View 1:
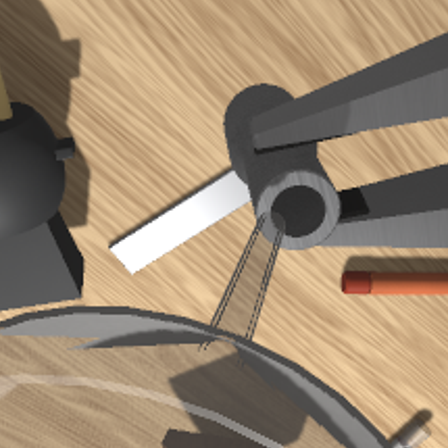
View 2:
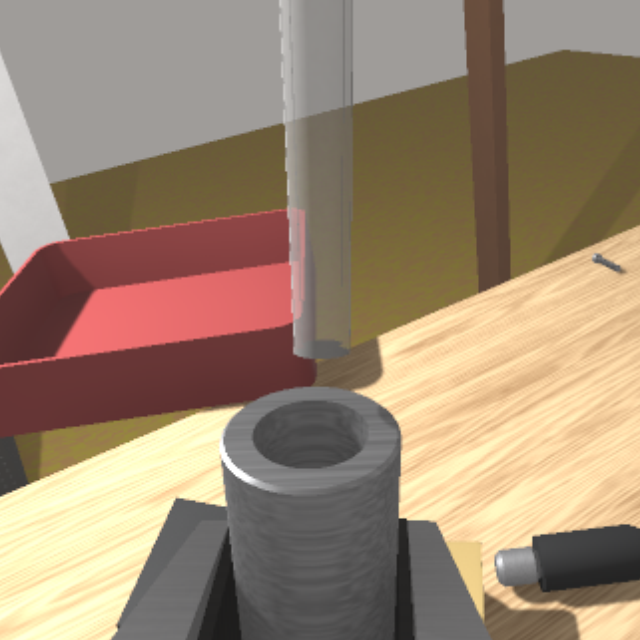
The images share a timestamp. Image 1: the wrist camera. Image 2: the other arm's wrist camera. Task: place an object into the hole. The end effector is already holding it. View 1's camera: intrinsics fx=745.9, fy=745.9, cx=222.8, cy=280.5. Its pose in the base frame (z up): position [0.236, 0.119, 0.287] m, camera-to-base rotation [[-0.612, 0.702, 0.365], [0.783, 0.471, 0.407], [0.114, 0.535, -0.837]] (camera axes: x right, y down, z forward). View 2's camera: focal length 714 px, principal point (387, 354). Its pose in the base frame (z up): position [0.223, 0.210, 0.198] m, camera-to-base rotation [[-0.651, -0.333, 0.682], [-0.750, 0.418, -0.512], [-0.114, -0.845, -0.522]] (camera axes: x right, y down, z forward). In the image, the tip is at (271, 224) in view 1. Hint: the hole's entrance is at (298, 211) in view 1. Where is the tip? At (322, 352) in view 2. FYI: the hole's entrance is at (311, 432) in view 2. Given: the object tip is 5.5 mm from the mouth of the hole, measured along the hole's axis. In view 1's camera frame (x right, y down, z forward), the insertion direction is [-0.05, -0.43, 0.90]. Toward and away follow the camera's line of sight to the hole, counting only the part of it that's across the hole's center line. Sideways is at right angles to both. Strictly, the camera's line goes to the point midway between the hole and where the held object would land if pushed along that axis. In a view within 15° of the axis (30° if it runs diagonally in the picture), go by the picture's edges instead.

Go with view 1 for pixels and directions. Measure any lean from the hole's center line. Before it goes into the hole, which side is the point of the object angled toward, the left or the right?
It's angled toward the right.
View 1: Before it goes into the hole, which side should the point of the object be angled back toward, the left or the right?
It should be angled back toward the left.
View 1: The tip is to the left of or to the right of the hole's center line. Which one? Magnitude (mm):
5.7 mm left
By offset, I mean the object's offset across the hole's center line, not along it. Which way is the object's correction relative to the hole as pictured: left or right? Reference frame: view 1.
Right
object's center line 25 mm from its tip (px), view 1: (247, 287)
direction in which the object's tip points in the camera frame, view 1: [0.21, -0.48, 0.85]
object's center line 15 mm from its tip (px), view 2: (319, 196)
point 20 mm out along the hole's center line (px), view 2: (303, 231)
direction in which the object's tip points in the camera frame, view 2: [-0.01, 0.97, 0.24]
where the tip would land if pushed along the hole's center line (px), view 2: (323, 398)
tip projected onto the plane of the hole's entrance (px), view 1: (268, 214)
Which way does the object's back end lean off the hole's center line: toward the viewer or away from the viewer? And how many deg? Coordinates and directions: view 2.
15.5° away
